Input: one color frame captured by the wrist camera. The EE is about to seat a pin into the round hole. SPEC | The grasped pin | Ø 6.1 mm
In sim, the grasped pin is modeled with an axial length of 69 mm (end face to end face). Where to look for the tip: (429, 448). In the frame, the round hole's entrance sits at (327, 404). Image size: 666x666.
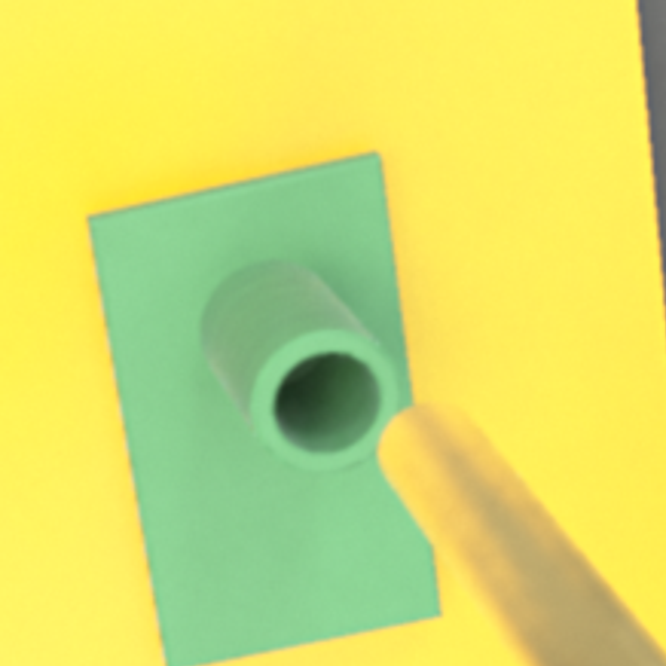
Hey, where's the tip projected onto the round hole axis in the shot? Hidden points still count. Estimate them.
(416, 518)
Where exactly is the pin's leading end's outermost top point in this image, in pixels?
(436, 401)
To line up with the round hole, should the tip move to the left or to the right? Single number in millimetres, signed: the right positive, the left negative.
-0.3
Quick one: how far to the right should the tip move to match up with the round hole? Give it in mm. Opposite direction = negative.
-0.3
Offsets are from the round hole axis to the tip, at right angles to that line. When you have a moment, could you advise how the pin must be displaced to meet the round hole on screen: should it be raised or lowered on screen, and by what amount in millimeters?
Lowered, 4.5 mm
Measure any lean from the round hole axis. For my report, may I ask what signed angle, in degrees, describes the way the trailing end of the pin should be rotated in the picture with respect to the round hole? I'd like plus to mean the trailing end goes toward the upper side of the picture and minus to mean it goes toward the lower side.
+3°
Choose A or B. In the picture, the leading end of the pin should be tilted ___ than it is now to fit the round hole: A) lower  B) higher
A
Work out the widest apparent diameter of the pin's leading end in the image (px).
104 px
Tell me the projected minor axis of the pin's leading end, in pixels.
89 px
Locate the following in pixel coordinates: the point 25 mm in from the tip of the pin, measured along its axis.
(559, 620)
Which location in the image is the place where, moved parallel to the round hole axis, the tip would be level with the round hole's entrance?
(339, 342)
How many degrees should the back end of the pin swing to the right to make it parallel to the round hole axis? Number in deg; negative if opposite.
-1
